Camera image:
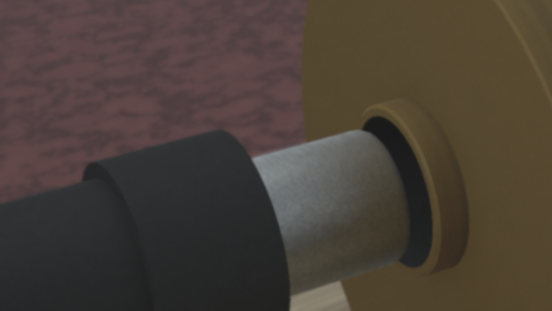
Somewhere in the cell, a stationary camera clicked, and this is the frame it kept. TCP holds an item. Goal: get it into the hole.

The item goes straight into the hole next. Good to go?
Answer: Yes. It's lined up and straight, so guide it straight in.

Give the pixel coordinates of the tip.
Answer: [378, 195]

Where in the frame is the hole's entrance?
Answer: [394, 192]

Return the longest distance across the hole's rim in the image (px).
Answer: 157 px

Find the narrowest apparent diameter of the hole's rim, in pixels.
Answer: 63 px

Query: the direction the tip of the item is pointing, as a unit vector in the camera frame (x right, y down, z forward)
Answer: [0.85, -0.21, 0.48]

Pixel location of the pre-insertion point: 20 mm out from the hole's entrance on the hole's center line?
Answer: [262, 231]

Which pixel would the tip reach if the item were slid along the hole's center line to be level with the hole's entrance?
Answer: [392, 191]

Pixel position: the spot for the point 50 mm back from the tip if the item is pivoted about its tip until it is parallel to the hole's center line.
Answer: [22, 302]
